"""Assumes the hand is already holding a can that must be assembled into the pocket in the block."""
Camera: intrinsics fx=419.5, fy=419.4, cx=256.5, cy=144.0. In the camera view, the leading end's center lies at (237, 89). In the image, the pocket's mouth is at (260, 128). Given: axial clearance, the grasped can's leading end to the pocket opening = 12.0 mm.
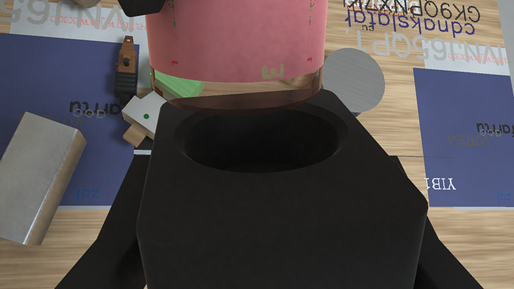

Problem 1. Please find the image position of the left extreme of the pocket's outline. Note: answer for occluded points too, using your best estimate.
(182, 131)

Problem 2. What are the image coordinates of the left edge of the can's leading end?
(163, 89)

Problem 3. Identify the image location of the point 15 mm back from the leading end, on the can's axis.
(236, 20)

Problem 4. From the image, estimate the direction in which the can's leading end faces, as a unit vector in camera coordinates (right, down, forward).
[-0.01, 0.91, 0.42]

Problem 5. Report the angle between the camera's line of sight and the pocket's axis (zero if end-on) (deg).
65 degrees

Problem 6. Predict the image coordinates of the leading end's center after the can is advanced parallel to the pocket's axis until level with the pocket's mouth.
(240, 137)

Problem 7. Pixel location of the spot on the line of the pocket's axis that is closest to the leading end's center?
(259, 82)

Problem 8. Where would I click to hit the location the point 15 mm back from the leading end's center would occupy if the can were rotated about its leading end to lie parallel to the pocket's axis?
(234, 21)

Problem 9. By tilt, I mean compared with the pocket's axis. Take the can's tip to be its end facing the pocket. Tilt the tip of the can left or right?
Right

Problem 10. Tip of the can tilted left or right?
Left

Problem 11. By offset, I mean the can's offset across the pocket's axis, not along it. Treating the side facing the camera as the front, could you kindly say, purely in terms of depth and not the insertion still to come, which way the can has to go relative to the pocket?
Toward the back

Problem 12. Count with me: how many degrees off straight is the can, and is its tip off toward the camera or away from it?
2 degrees, toward the camera.

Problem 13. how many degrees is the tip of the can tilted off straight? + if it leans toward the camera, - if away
+2°
